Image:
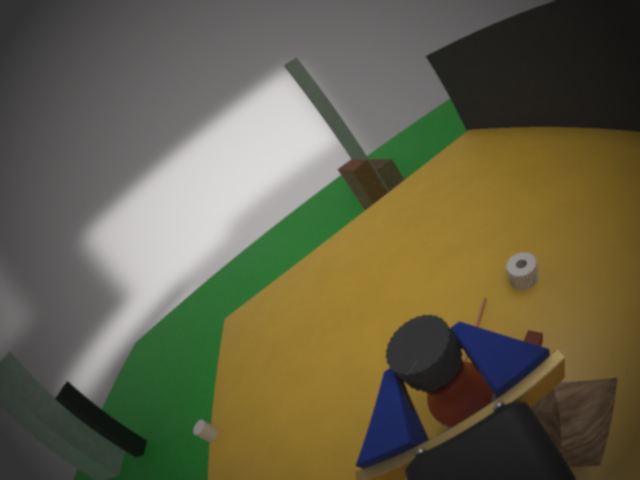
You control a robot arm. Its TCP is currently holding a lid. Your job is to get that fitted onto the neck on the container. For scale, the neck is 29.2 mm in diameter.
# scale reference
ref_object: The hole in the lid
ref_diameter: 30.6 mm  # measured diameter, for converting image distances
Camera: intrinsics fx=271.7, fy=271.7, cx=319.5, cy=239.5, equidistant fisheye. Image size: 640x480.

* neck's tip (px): [440, 372]
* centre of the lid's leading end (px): [432, 362]
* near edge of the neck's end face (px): [453, 386]
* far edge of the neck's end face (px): [428, 358]
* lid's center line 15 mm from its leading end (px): [421, 349]
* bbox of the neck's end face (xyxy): [419, 351, 462, 393]
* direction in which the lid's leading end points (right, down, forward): [0.62, 0.73, 0.29]
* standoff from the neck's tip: 13 mm
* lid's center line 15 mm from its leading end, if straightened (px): [421, 349]
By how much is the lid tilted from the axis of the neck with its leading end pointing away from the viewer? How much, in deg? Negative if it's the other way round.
-2
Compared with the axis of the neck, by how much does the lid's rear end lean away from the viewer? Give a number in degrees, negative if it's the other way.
2
